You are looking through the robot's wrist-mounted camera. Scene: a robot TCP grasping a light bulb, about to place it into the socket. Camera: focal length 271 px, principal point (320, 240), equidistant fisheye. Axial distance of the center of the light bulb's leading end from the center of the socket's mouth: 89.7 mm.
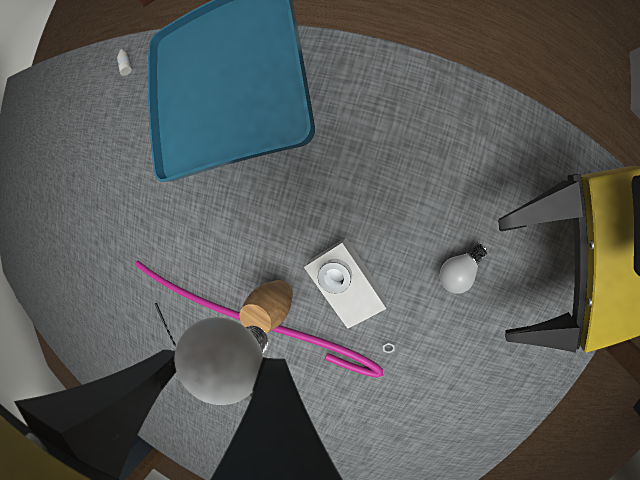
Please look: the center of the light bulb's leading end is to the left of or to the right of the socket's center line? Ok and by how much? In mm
left, 14.9 mm

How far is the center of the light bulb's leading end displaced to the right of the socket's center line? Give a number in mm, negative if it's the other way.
-14.9

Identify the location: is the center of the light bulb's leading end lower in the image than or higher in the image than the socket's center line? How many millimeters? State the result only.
higher, 6.1 mm

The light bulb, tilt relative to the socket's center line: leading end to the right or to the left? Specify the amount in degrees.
left, 3 degrees

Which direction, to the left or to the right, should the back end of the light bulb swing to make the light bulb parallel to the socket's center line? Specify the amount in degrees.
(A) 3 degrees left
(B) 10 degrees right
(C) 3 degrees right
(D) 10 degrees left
A

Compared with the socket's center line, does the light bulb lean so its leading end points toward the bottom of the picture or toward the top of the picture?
down

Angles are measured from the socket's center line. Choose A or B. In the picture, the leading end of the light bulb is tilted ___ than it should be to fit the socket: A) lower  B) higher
A
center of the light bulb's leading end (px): (254, 339)
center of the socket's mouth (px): (334, 278)
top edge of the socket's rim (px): (334, 269)
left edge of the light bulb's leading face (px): (241, 337)
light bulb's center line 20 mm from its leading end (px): (230, 354)
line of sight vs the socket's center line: 23 degrees
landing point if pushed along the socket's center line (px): (312, 268)
